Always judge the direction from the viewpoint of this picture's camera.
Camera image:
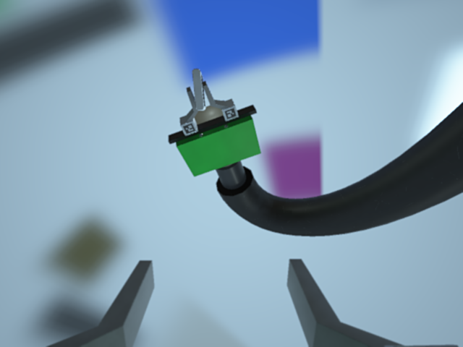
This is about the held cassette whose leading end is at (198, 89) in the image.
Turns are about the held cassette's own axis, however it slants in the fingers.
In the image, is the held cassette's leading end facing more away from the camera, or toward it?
toward
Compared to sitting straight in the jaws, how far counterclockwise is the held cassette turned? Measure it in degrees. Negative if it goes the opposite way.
-15
